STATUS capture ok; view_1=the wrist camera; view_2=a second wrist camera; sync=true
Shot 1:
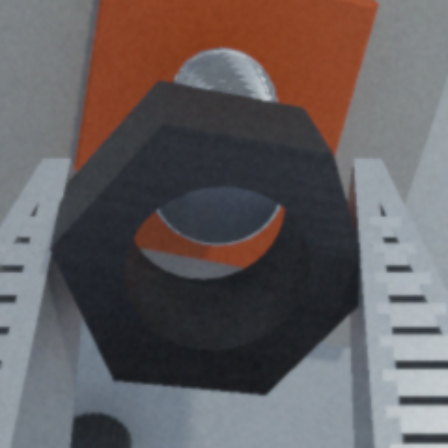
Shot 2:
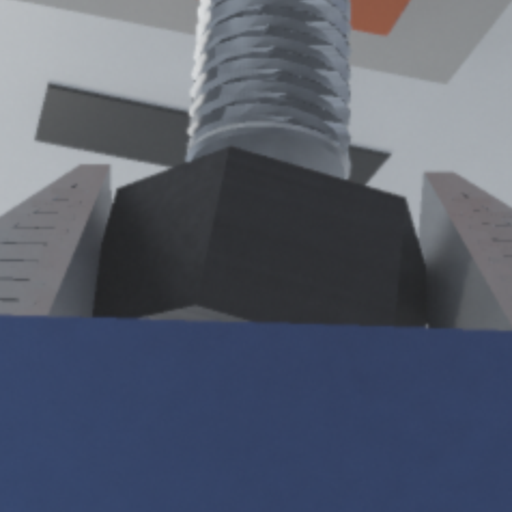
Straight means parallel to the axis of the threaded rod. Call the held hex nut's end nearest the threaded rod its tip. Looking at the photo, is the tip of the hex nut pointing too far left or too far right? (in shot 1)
It's pointing too far left.
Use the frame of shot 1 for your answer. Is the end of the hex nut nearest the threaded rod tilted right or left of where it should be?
left
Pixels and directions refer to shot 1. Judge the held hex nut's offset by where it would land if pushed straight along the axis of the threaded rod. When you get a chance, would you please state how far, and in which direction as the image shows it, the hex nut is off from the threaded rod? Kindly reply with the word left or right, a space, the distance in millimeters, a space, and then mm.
left 1.4 mm
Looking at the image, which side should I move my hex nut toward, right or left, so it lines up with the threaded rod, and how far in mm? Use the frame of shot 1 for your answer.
Right, 1.4 mm
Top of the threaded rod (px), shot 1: (217, 186)
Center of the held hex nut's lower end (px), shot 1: (206, 209)
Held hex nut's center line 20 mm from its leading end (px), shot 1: (218, 270)
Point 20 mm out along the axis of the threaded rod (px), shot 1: (213, 239)
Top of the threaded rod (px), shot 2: (266, 173)
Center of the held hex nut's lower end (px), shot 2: (274, 231)
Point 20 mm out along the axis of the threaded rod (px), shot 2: (260, 309)
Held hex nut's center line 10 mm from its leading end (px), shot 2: (262, 301)
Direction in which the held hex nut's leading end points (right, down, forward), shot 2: [0.21, -0.80, 0.56]
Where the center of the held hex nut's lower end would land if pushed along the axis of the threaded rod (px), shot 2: (276, 173)
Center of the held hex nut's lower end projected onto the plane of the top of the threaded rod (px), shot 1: (208, 187)
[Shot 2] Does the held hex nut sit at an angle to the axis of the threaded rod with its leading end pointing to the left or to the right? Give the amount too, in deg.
Right, 7 deg
